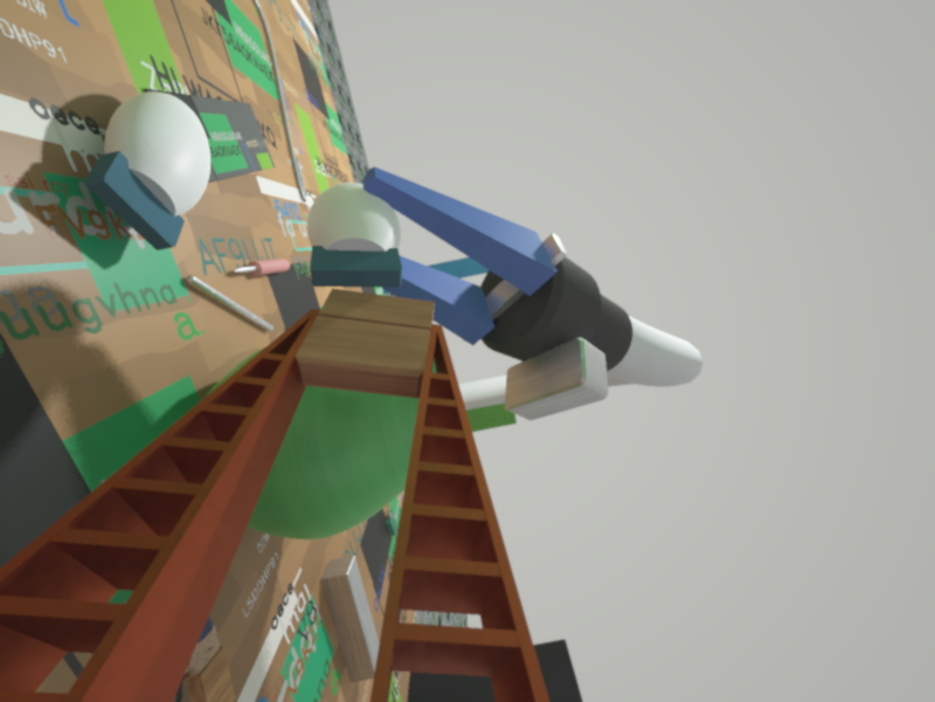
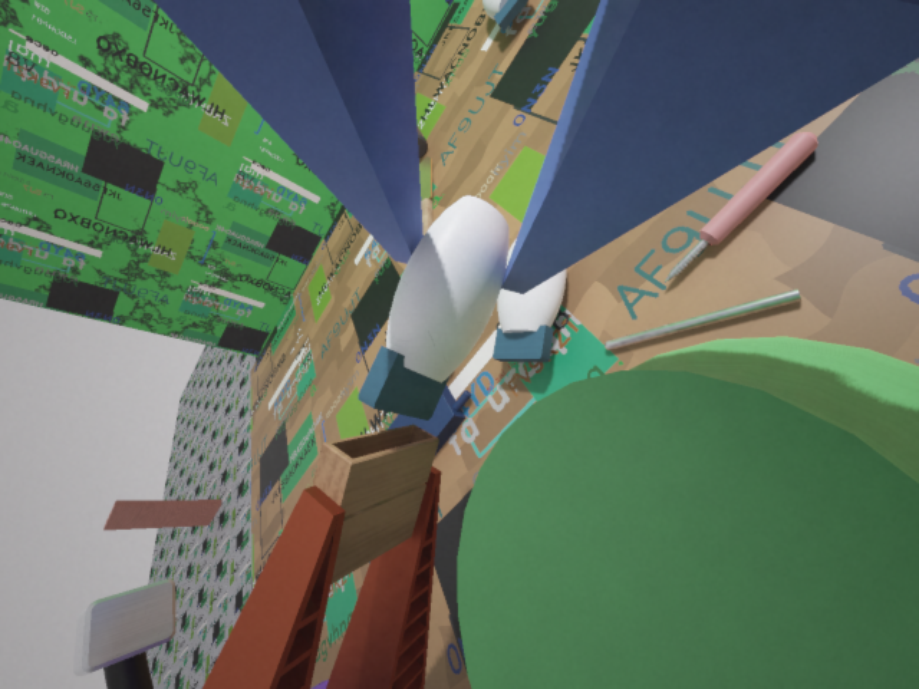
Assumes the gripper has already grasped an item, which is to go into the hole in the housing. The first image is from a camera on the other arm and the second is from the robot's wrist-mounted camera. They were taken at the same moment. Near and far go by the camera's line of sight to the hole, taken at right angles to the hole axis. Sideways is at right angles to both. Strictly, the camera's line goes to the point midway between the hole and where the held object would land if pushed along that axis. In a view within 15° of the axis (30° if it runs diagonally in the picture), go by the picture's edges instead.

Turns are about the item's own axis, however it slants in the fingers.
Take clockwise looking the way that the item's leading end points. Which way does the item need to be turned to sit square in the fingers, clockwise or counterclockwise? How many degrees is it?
29° counterclockwise
